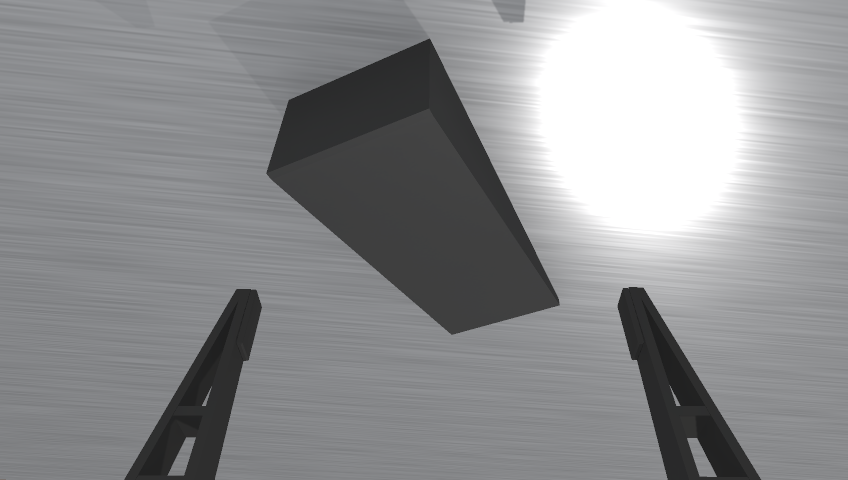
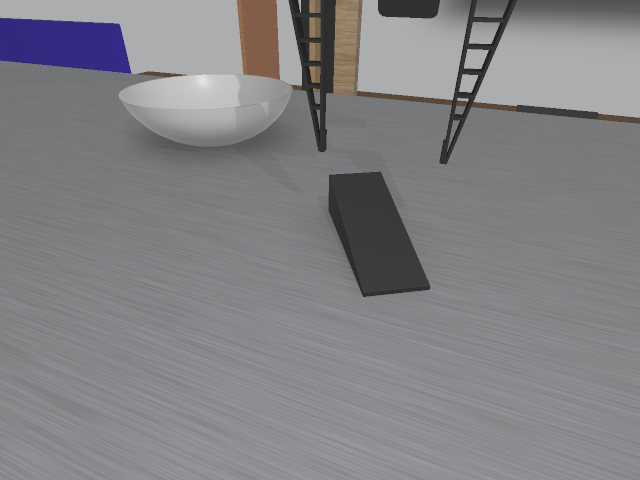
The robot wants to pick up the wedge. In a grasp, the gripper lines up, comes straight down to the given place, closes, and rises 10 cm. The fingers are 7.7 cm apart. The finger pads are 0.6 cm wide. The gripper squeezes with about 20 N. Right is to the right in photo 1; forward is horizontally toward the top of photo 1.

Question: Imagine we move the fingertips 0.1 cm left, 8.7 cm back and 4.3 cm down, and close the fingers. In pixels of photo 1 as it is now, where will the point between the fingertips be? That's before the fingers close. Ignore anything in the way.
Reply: (431, 363)

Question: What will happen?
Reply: The fingers miss it, and close on air.

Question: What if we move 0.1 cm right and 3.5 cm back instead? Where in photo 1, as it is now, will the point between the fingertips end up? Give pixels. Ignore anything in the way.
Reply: (439, 386)

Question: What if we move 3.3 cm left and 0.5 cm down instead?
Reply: (289, 276)

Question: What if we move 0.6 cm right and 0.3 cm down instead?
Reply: (465, 287)

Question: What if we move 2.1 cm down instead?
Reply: (438, 230)
